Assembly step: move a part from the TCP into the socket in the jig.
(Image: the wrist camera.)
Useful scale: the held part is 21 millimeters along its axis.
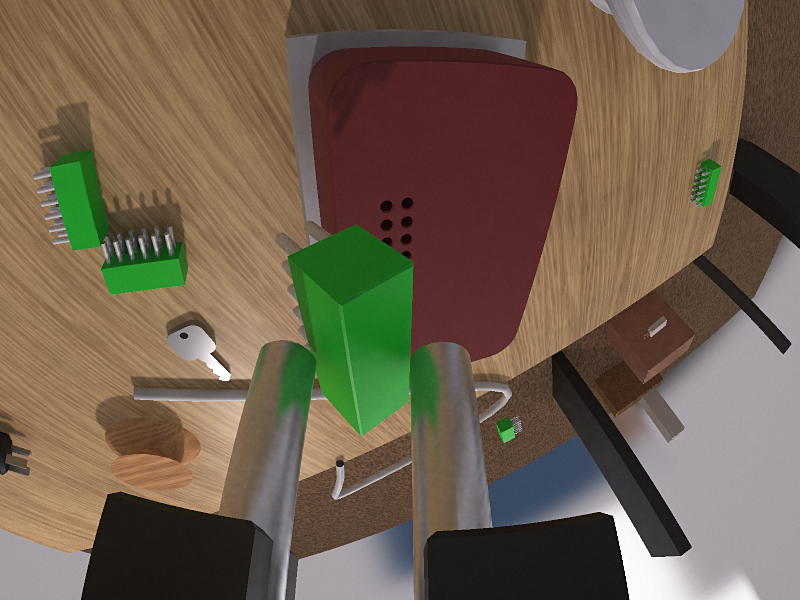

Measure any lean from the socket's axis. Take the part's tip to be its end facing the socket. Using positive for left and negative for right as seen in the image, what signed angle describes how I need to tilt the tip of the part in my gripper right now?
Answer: -22°
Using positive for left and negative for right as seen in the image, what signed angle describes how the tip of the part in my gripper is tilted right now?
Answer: 22°
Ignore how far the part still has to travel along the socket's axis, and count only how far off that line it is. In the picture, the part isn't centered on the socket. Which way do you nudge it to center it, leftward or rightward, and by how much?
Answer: Rightward, 20.6 mm
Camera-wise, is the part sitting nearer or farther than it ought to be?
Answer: nearer
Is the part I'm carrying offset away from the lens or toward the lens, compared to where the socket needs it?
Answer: It's offset toward the lens.
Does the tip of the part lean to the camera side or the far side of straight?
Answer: It leans to the camera side, by 6°.
